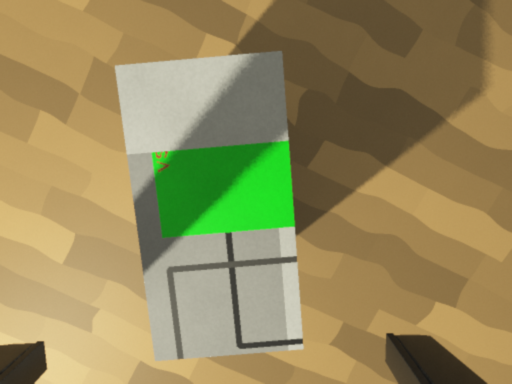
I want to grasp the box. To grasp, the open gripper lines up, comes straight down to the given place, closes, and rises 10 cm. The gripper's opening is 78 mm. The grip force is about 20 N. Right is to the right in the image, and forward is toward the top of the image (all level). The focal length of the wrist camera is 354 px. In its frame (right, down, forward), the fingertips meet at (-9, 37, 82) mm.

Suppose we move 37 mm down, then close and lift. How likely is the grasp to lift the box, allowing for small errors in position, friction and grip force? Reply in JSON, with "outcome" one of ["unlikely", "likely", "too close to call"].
{"outcome": "likely"}
